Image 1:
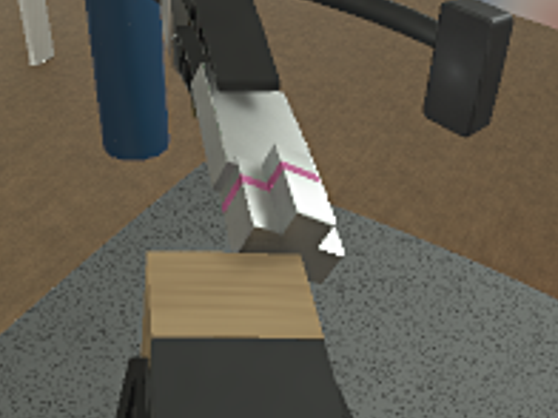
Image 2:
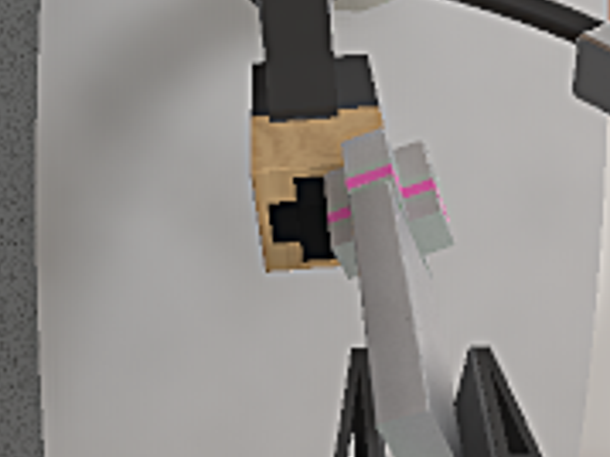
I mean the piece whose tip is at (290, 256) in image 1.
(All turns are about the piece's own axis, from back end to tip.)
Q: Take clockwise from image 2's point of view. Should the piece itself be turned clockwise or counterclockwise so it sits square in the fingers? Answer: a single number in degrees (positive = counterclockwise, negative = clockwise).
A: -24
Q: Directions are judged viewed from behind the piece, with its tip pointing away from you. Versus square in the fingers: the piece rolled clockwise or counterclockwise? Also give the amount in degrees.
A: 24 degrees counterclockwise
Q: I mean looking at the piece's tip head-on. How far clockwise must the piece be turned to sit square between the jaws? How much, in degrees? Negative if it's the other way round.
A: -24
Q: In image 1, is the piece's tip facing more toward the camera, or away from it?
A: toward
